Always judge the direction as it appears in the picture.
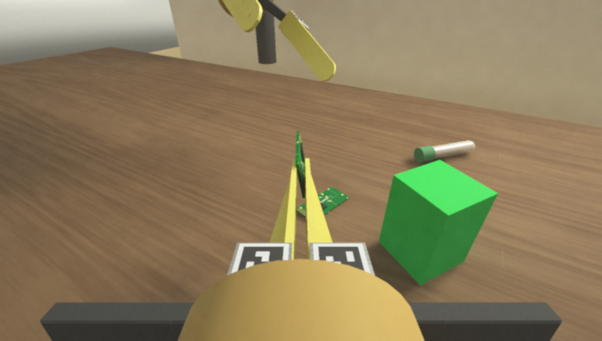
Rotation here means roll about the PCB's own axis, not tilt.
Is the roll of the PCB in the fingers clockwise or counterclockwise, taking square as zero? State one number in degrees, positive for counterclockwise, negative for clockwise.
10
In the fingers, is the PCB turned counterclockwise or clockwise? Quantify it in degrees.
counterclockwise, 10 deg
